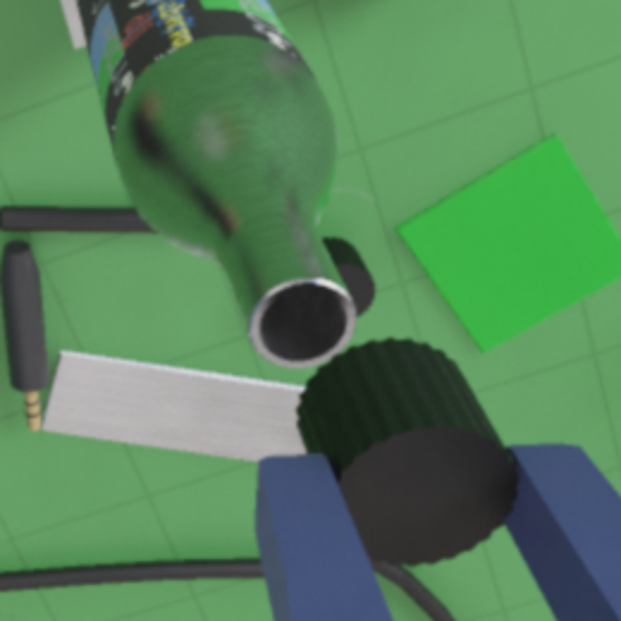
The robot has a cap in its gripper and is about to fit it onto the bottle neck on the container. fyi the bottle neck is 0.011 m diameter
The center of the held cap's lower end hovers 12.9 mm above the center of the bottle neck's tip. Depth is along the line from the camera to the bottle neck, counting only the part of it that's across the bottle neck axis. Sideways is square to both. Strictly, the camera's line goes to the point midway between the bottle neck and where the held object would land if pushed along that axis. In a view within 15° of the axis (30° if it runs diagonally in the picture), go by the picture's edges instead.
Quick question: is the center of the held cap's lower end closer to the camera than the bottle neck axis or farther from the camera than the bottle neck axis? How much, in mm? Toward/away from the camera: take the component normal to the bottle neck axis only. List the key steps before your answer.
Leading end at (380, 406), bottle neck at (303, 325)
Gap along the axis ≈ 12.9 mm
Pushed straight on, it lands at (342, 326)
Its miss has a component of 15.3 px farther from the camera
Scale that way ≈ 8.02 px/mm
Offset = 15.3 / 8.02 = 1.9 mm
Answer: 1.9 mm farther
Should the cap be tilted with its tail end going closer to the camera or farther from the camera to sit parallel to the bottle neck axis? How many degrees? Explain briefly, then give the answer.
If it were straight, the cap would be seen about 42° from end-on
It's seen about 43° from end-on
Its tail end leans 43 - 42 = 1° farther from the camera, so its leading end points closer to the camera
Answer: 1 deg closer
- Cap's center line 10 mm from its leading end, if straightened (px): (416, 480)
